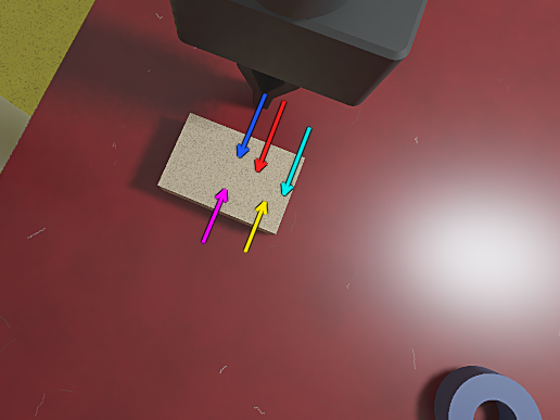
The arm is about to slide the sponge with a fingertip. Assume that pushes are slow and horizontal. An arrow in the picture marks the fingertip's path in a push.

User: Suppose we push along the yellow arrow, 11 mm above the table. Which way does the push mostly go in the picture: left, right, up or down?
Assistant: up

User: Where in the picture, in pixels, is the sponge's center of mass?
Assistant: (231, 174)

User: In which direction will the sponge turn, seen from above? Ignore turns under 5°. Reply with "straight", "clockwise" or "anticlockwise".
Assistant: anticlockwise
